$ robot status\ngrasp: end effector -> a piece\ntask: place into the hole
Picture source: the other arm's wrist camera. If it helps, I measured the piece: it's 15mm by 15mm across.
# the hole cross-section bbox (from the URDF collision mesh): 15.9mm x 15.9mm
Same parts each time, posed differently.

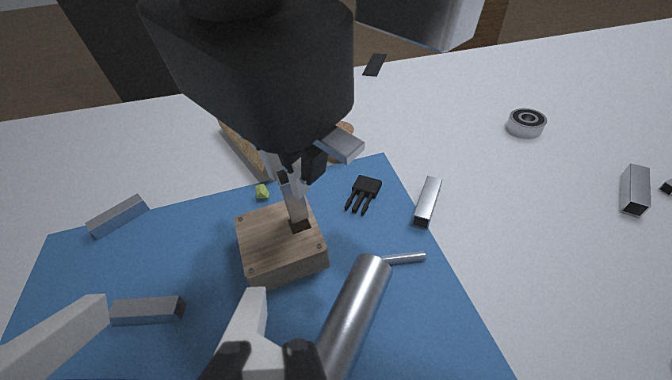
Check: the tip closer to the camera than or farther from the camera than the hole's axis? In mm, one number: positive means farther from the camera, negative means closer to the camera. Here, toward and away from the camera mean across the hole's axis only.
4.7
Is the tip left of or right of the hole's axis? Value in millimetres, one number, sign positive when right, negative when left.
1.1
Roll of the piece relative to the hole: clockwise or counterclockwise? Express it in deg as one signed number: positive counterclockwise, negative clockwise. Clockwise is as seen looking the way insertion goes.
2
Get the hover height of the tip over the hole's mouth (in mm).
7.7 mm

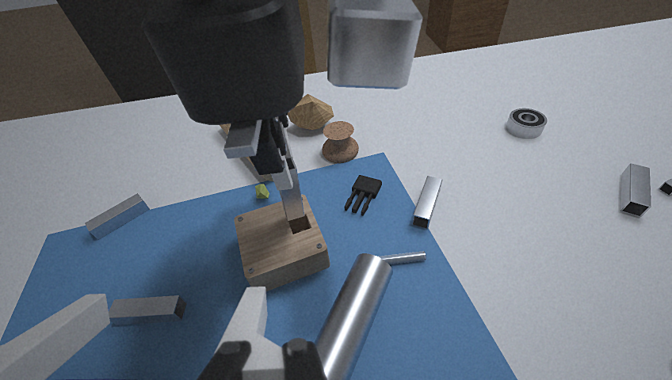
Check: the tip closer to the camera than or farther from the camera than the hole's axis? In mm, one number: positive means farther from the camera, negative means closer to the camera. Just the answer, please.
6.2
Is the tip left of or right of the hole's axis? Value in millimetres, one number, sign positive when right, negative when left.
-1.8
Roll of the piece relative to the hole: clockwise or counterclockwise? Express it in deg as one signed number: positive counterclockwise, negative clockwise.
-1
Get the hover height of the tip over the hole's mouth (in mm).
9.2 mm

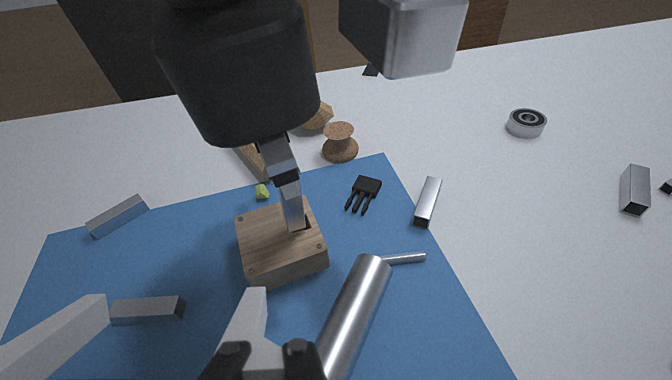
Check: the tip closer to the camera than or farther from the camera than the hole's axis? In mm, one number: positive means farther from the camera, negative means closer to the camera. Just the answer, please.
-4.9
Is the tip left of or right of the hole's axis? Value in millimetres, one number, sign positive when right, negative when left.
-3.4
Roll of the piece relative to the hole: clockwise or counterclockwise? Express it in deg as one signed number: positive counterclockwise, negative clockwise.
0
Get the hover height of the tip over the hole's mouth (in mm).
8.5 mm

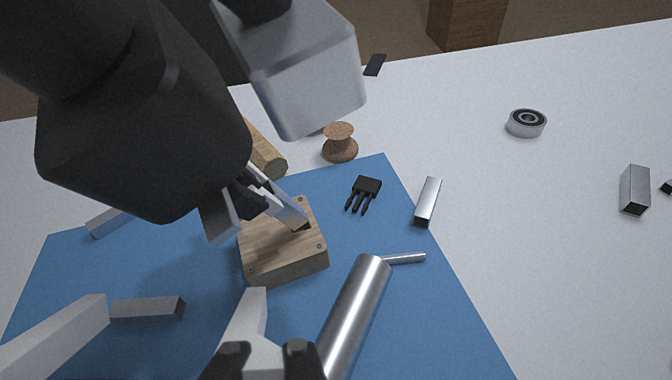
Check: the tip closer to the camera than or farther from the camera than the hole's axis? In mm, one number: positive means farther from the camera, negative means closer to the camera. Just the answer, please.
-5.1
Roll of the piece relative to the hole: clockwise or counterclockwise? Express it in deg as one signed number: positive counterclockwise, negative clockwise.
5
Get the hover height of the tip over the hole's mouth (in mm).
13.0 mm

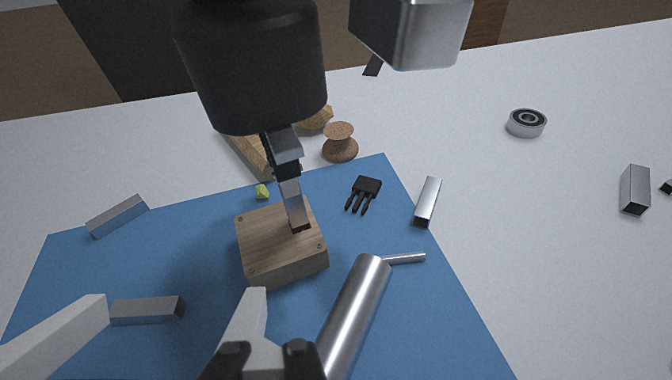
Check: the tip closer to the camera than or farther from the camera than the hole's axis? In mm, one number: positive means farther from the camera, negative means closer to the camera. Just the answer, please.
0.0
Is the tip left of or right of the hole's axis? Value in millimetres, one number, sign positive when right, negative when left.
0.0
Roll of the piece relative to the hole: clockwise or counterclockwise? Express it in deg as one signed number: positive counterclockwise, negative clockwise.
0
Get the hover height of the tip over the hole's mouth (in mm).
6.4 mm

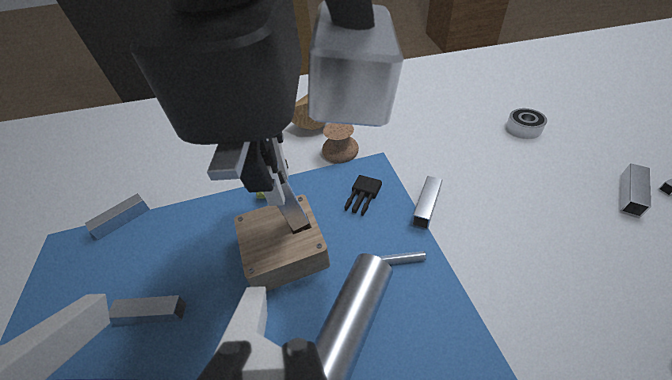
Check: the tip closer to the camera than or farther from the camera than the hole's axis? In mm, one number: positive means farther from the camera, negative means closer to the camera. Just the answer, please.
0.4
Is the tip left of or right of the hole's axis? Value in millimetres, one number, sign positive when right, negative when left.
-0.1
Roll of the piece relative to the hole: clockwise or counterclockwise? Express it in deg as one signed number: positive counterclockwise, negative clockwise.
2
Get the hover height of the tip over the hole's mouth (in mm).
3.7 mm

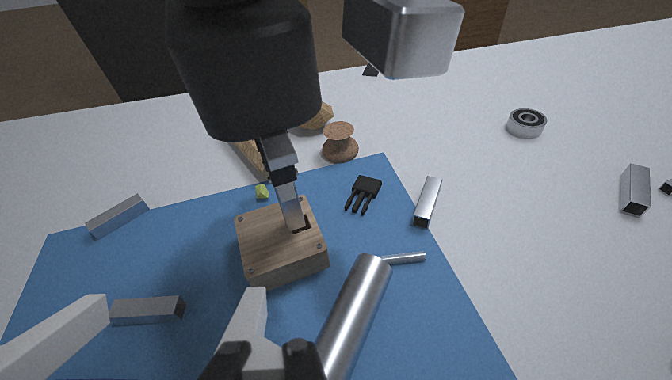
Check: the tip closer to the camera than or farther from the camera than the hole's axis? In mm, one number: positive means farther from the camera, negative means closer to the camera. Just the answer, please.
-0.4
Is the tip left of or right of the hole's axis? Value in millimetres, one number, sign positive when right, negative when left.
-3.2
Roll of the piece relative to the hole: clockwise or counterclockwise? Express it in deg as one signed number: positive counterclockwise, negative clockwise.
0
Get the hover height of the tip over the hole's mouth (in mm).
4.2 mm

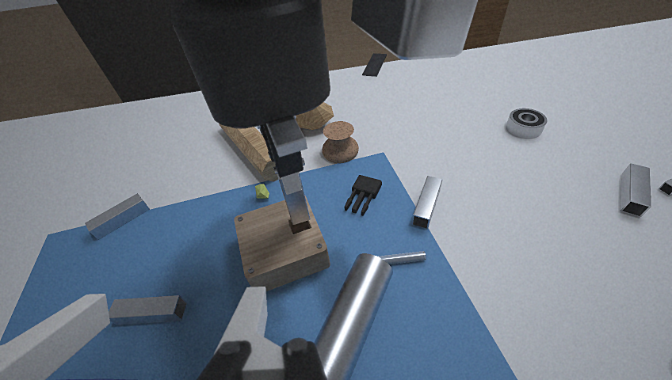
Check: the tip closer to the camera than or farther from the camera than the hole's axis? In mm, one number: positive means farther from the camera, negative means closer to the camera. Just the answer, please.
0.2
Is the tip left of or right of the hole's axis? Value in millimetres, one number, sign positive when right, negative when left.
1.8
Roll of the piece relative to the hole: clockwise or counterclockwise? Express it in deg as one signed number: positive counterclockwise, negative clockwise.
-2
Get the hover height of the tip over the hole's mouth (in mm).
10.0 mm
